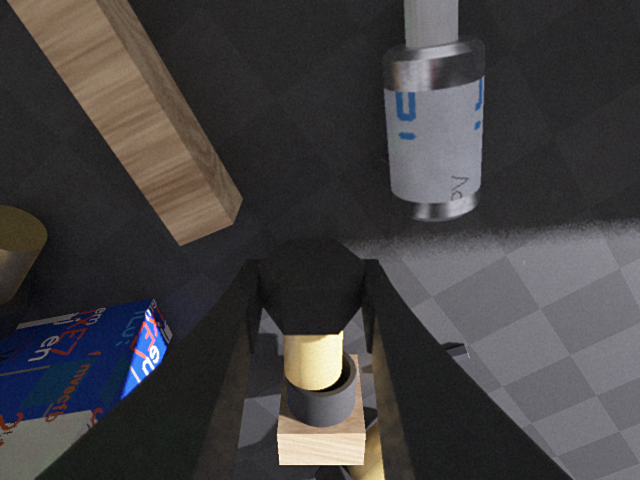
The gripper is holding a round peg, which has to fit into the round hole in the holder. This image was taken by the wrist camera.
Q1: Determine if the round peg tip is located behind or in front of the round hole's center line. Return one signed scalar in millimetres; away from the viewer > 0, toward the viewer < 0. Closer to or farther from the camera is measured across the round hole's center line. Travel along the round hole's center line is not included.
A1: 0
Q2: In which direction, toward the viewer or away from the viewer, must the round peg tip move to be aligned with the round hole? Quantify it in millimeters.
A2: 0 mm
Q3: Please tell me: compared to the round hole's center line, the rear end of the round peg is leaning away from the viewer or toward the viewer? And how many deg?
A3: 0°
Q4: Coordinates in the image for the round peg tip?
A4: [312, 367]
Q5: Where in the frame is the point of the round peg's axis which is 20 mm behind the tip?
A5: [312, 322]
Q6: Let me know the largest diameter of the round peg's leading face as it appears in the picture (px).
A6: 57 px
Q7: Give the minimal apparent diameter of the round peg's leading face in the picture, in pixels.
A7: 42 px
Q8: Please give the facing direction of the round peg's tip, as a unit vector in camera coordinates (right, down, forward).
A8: [0.00, 0.88, 0.48]
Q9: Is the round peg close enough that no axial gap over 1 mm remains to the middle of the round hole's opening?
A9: yes
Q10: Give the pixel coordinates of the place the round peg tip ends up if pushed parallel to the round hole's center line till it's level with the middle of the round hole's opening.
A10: [312, 367]
